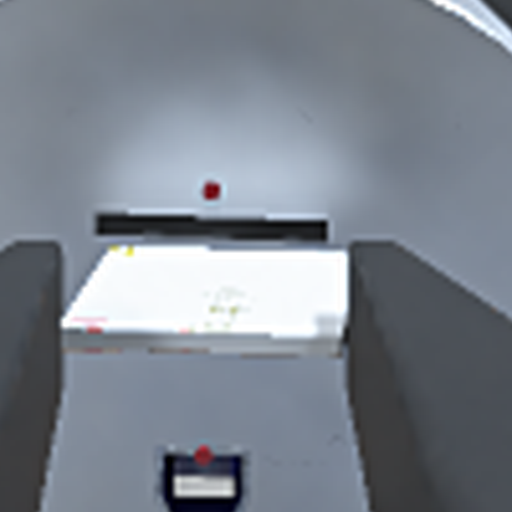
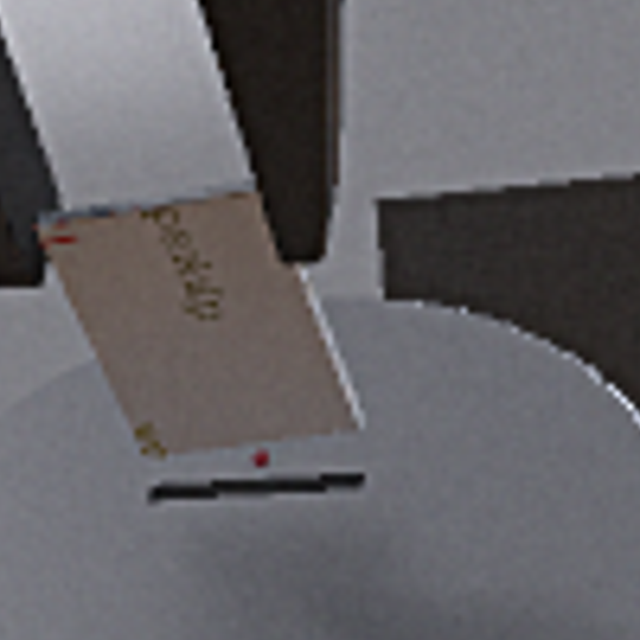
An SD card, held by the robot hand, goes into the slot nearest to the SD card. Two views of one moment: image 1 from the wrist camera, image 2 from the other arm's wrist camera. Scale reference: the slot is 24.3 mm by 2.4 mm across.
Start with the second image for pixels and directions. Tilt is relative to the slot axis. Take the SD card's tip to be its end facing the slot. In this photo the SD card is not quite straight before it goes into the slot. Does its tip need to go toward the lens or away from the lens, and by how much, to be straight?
Away from the lens, 4°

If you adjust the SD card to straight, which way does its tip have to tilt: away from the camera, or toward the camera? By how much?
Away from the camera, 4 degrees

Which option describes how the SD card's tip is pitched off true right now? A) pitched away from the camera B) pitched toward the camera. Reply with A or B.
B

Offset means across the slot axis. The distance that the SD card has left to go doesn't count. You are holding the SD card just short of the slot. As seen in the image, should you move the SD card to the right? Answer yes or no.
No

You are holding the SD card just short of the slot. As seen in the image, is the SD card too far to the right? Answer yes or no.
Yes

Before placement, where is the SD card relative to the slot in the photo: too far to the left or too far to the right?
It's too far to the right.

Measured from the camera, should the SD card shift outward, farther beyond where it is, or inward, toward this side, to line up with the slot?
Outward

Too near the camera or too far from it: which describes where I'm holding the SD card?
Too near the camera.

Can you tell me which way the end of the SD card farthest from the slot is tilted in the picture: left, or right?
Left

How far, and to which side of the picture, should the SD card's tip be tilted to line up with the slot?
2° to the left
